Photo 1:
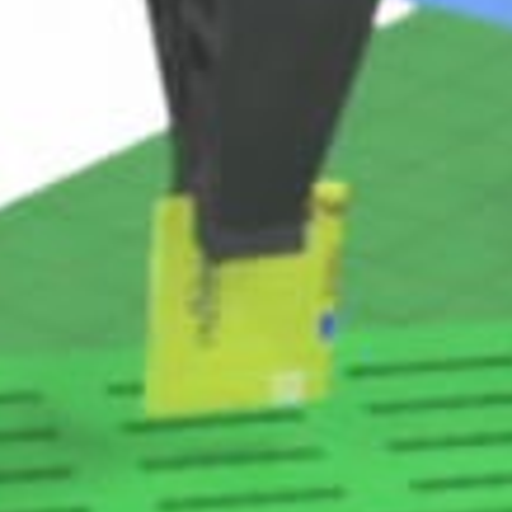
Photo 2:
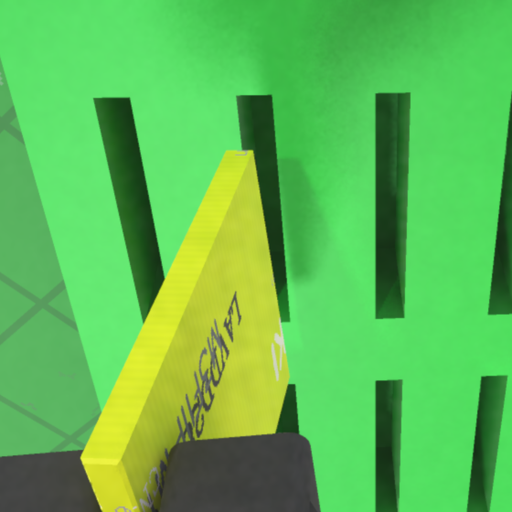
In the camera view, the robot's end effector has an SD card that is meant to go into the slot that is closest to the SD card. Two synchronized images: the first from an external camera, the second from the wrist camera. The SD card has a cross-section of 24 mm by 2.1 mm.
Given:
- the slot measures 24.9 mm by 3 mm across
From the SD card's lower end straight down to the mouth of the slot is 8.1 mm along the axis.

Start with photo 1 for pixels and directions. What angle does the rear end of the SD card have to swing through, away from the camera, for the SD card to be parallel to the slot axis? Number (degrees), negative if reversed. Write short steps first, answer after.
If it were straight, the SD card would be seen about 64° from end-on
It's seen about 56° from end-on
Its rear end leans 64 - 56 = 8° nearer to the camera, so its leading end points further from the camera
Answer: 8

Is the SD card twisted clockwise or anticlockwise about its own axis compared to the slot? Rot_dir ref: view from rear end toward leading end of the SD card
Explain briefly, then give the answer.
Across its leading end, its midline runs from (146, 413) to (322, 394)
Matched to the slot, that would run from (145, 410) to (324, 397)
So it's rolled about 3° anticlockwise
Answer: anticlockwise

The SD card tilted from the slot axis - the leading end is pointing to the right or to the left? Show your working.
Leading end at (234, 404)
20 mm back along its center line: (245, 274)
If it were straight, that would be at (238, 263)
The difference has a component of 6.4 px to the right
At about 7.8 px/mm, that's 6.4 / 7.8 = 0.8 mm
Its rear end leans asin(0.8 / 20) = 2° that way, so its leading end points to the left
Answer: left
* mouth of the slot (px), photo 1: (231, 459)
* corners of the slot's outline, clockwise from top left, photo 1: (136, 461), (320, 447), (326, 457), (141, 472)
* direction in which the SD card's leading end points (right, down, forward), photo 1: [-0.03, 0.78, 0.62]
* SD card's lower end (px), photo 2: (261, 273)
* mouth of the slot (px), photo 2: (265, 220)
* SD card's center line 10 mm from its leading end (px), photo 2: (235, 349)
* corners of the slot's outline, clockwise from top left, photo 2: (235, 95), (272, 94), (290, 322), (260, 323)
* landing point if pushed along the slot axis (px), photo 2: (265, 221)
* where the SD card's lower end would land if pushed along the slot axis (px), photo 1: (233, 459)
